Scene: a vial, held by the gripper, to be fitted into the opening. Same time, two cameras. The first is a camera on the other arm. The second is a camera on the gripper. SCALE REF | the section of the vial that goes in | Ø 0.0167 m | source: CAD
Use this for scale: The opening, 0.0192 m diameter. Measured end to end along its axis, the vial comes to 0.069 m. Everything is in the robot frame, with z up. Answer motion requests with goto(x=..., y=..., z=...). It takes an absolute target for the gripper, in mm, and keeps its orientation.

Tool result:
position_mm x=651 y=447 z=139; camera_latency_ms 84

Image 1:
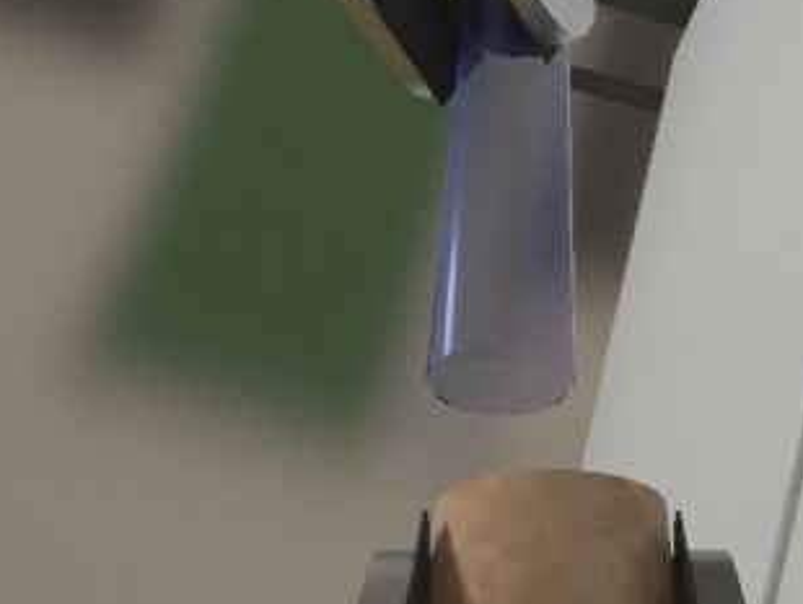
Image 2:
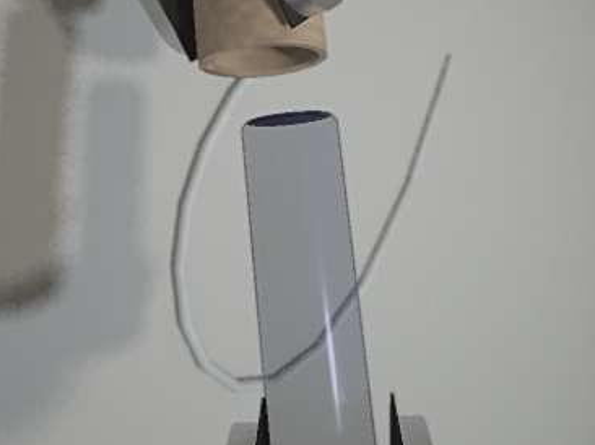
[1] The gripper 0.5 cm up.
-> goto(x=651, y=447, z=144)

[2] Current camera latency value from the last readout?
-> 84 ms
